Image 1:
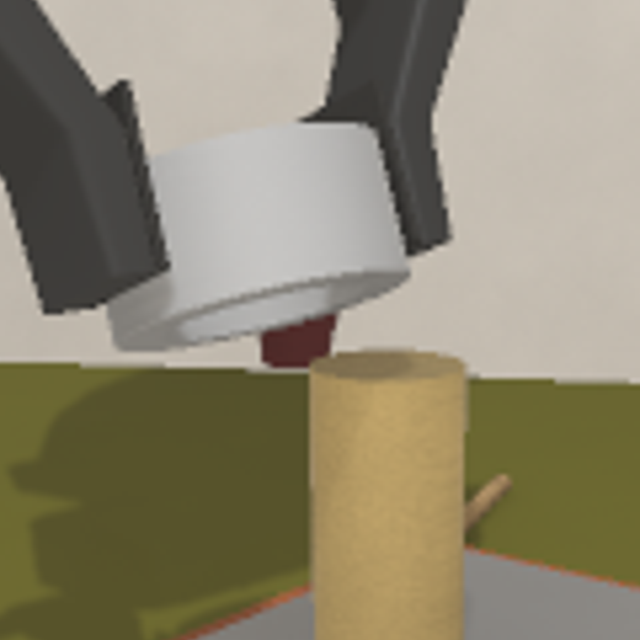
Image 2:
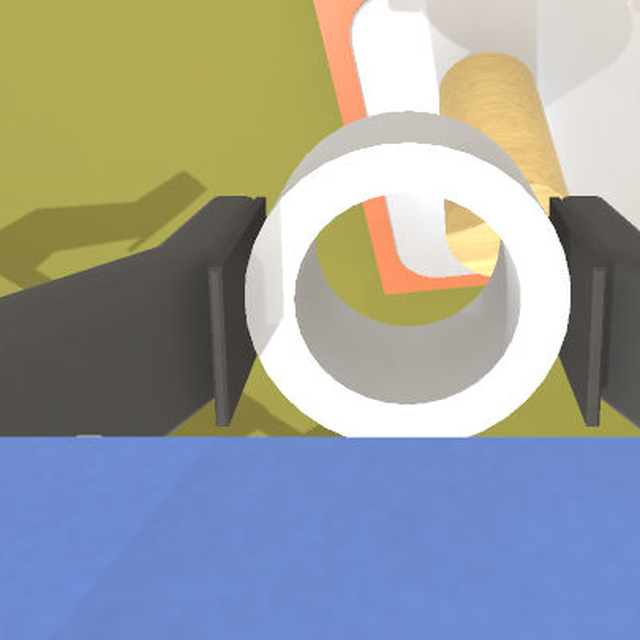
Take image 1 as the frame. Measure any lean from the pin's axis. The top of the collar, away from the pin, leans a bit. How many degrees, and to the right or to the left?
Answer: 13° to the left
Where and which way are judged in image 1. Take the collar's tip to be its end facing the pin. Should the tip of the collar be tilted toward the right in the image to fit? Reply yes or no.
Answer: no
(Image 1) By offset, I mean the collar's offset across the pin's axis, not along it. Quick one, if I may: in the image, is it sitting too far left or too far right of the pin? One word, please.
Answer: left
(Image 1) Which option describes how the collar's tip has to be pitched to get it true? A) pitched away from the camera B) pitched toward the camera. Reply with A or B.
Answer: A
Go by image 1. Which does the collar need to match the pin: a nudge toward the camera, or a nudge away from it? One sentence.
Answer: It needs a nudge away from the camera.
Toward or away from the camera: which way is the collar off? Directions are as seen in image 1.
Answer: Toward the camera
